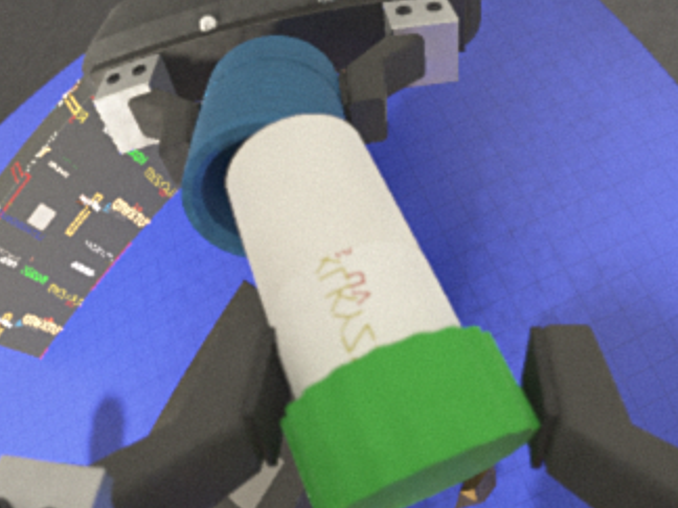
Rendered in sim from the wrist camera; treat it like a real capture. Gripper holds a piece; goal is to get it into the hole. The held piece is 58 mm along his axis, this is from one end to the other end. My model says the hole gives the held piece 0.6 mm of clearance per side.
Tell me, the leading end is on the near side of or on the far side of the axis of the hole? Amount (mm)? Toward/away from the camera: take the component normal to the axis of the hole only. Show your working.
Leading end at (295, 167), hole at (267, 197)
Gap along the axis ≈ 3.5 mm
Pushed straight in, it lands at (295, 156)
Its miss has a component of 41.6 px to the near side
Scale that way ≈ 4.33 px/mm
Offset = 41.6 / 4.33 = 9.6 mm
Final answer: near side, 9.6 mm

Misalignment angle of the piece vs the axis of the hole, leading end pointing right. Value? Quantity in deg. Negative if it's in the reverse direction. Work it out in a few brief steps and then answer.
Leading end at (295, 167)
50 mm back along its center line: (409, 431)
If it were straight, that would be at (308, 429)
The difference has a component of 109.3 px right
At about 8.1 px/mm, that's 109.3 / 8.1 = 13.5 mm
Its back end leans asin(13.5 / 50) = 16° that way, so its leading end points left
Final answer: -16

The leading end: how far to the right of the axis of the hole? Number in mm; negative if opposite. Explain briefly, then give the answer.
Leading end at (295, 167), hole at (267, 197)
Gap along the axis ≈ 3.5 mm
Pushed straight in, it lands at (295, 156)
Its miss has a component of 26.9 px right
Scale that way ≈ 5.38 px/mm
Offset = 26.9 / 5.38 = 5.0 mm
Final answer: 5.0

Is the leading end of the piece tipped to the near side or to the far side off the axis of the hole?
near side

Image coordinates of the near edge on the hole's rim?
(267, 140)

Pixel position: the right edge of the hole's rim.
(334, 197)

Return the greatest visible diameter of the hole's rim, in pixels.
134 px

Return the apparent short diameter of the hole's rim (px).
105 px

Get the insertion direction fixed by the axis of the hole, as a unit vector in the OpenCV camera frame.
[-0.19, -0.79, 0.58]

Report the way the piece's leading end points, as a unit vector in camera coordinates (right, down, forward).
[-0.41, -0.83, 0.37]

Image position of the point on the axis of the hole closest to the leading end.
(266, 209)
